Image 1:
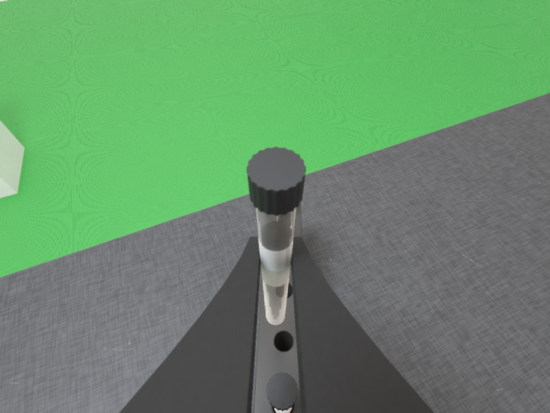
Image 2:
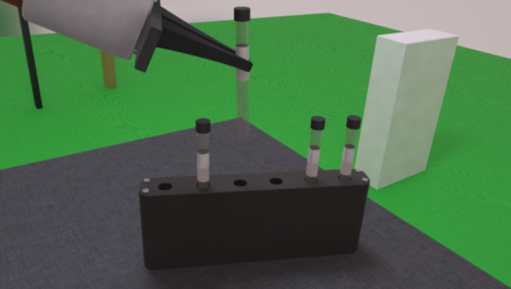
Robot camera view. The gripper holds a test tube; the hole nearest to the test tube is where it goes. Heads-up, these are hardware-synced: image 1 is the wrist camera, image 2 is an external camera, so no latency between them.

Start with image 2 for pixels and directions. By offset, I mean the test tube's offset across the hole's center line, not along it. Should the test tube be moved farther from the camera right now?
No
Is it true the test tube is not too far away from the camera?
No
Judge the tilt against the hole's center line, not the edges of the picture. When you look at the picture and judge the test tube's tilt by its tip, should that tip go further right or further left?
The tip should go further left.
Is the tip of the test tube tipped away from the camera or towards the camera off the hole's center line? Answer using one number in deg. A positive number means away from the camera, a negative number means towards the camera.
2
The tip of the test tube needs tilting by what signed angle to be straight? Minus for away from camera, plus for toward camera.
+2°
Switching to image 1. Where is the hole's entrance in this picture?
[283, 340]
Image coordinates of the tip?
[275, 315]
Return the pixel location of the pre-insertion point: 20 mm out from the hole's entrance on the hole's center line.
[283, 329]
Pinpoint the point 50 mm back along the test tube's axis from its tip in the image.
[275, 269]
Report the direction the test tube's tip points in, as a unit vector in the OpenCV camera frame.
[0.00, 0.58, 0.82]
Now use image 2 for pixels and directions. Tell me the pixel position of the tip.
[243, 138]
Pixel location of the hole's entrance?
[240, 182]
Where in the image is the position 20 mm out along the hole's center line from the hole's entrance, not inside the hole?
[241, 159]
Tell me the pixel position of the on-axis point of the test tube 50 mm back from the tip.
[242, 74]
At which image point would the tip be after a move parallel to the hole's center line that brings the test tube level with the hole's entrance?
[241, 180]
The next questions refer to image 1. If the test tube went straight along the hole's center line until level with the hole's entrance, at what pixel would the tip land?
[277, 338]
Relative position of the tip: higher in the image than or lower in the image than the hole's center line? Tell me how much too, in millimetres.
Higher, 1.4 mm
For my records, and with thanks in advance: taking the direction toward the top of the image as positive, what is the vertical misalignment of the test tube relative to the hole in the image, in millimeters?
+1.4 mm
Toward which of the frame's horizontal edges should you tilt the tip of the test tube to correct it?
Toward the bottom edge
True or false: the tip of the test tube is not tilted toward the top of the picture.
False
